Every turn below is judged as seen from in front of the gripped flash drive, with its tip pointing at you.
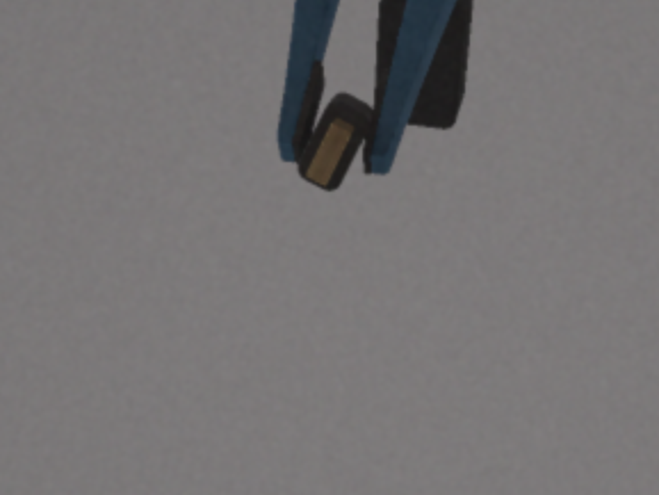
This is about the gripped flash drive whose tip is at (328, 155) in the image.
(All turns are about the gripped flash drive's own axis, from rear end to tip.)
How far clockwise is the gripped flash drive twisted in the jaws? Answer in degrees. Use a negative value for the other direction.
21

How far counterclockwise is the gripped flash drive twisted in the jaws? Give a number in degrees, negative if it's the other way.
-21
